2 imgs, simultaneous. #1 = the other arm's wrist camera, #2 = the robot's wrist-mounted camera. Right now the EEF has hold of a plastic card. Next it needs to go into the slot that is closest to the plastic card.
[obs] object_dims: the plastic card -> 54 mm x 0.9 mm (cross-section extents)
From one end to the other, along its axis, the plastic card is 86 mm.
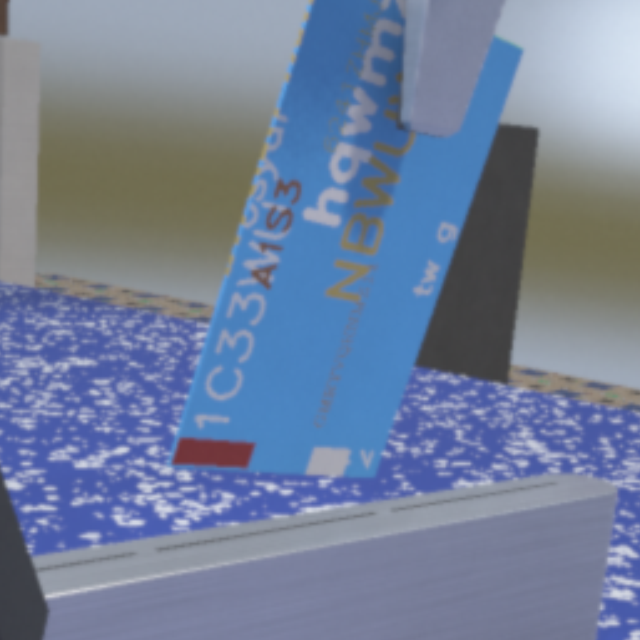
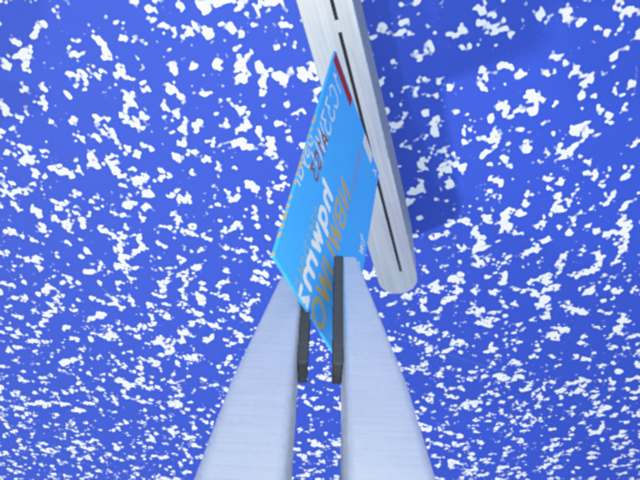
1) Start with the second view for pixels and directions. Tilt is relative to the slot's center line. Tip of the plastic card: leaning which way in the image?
Right

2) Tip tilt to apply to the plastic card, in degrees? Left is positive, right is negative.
+7°

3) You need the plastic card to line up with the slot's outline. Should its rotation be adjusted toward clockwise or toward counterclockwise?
It should be adjusted toward clockwise.

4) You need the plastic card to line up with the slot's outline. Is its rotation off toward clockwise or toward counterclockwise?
It's off toward counterclockwise.

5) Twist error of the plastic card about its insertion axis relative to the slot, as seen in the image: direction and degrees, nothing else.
counterclockwise 2°

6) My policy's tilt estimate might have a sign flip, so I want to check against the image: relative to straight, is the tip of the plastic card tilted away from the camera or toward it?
The tip is tilted toward the camera.

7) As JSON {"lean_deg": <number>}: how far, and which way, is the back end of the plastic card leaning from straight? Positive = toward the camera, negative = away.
{"lean_deg": -11}

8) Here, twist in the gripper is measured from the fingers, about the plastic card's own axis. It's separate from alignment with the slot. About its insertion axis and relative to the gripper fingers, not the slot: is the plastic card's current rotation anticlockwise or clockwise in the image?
anticlockwise
